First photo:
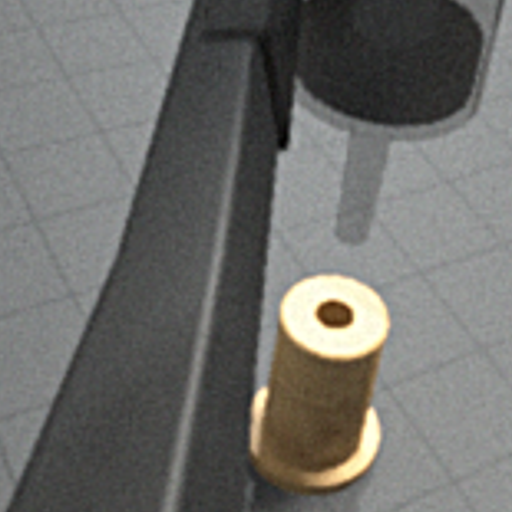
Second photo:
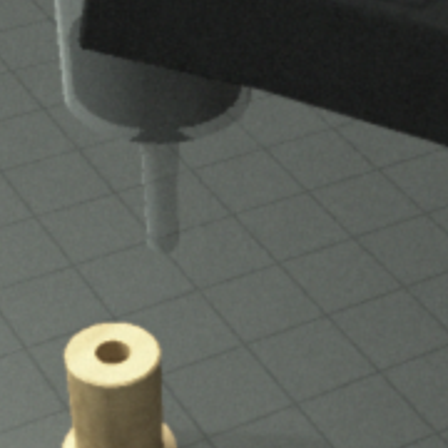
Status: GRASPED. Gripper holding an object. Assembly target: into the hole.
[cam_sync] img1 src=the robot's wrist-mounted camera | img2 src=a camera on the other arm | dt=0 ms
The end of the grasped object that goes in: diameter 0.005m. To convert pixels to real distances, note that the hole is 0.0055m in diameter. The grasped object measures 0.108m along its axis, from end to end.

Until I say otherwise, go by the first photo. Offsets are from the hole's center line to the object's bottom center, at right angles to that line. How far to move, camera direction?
8.1 mm away from the camera.
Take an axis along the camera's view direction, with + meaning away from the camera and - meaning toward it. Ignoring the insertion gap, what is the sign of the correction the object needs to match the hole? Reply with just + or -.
+
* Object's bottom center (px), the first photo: (351, 233)
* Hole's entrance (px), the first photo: (335, 314)
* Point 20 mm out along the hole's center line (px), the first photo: (359, 193)
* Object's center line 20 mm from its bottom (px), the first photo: (378, 95)
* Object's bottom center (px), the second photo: (163, 243)
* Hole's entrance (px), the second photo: (112, 352)
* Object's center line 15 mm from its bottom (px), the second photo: (159, 145)
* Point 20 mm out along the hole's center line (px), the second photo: (104, 240)
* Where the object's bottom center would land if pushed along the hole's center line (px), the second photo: (166, 358)
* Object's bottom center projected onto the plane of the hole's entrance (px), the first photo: (326, 362)
